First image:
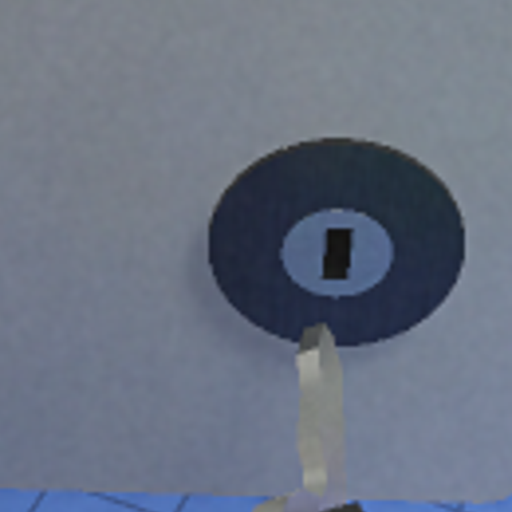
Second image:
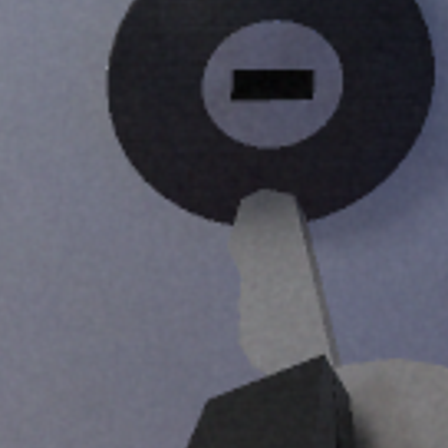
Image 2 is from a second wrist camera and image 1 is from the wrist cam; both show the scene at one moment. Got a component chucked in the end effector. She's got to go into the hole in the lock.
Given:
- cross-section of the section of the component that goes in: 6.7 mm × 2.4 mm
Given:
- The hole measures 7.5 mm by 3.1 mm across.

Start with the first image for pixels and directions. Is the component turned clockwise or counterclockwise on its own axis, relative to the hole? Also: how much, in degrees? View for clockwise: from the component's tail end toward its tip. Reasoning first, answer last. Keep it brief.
Across its tip, its midline runs from (308, 335) to (328, 328)
Matched to the hole, that would run from (307, 331) to (329, 332)
So it's rolled about 29° counterclockwise
=> 29 degrees counterclockwise
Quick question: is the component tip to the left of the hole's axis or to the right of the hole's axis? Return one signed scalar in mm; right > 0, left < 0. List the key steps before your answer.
Tip at (318, 332), hole at (337, 254)
Gap along the axis ≈ 15.6 mm
Pushed straight in, it lands at (315, 235)
Its miss has a component of 20.9 px left
Scale that way ≈ 8.73 px/mm
Offset = 20.9 / 8.73 = 2.4 mm
=> -2.4
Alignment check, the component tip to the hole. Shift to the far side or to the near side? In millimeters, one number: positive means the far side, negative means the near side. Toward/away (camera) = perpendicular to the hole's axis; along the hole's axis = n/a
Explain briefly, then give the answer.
The first image: tip at (318, 332), hole at (337, 254)
The second image: tip at (258, 204), hole at (273, 84)
Let g be the gap along the axis, d the offset away from the first image's camera, and s the offset to the right in the first image
s ≈ -2.4 mm
In the first image it looks 8.0 mm out along the axis: 0.65 g + 0.76 d + 0.01 s = 8.0
In the second image it looks -3.0 mm across the axis (right is positive): 0.99 d + 0.13 s = -3.0
Solving: g = 15.5 mm, d = -2.7 mm
=> +2.7
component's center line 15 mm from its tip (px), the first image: (320, 439)
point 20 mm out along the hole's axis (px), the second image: (296, 205)
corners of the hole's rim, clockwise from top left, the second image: (232, 69), (315, 68), (313, 100), (230, 100)
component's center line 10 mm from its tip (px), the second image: (272, 275)
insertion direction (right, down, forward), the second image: [-0.13, -0.33, 0.93]
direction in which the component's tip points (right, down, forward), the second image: [-0.15, -0.33, 0.93]
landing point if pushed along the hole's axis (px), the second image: (244, 111)
